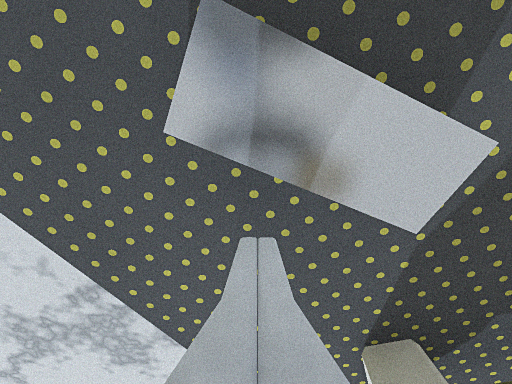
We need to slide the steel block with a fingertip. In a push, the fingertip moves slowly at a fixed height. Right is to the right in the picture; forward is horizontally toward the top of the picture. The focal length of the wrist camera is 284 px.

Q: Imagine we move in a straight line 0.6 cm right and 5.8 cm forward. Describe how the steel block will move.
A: It slides, and turns clockwise by about 35° (seen from above).

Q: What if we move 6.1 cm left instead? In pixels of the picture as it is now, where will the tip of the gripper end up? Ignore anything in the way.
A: [87, 241]

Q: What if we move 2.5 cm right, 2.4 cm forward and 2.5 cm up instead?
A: [363, 234]

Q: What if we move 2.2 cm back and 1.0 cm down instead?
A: [257, 268]

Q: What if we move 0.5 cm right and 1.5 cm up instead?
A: [272, 273]
